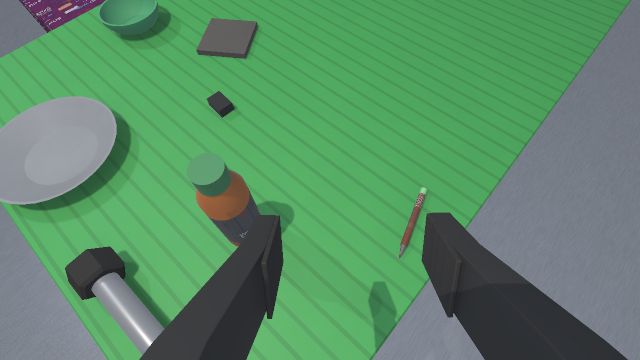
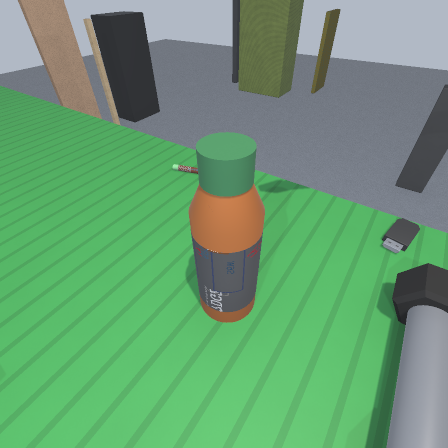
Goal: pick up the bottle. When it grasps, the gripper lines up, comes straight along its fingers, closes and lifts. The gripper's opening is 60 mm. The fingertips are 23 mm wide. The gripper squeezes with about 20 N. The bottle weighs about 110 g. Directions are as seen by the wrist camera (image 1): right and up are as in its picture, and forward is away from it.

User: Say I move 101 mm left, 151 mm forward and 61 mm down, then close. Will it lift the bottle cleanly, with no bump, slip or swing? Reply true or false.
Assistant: false

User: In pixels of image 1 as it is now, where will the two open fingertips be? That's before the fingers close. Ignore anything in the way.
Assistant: [188, 276] and [255, 275]

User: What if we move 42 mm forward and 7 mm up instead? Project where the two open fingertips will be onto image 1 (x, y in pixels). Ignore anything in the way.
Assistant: [290, 212] and [399, 210]

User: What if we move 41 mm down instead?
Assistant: [281, 334] and [423, 333]

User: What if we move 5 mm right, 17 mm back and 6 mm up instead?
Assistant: [291, 230] and [453, 228]

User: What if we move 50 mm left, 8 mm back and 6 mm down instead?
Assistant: [156, 257] and [305, 255]

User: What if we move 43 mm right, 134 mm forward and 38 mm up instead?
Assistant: [352, 164] and [424, 163]

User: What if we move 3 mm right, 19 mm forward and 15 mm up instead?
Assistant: [293, 201] and [418, 200]

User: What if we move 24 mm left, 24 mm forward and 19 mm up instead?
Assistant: [238, 191] and [359, 189]

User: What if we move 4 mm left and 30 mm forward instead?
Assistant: [280, 228] and [396, 227]
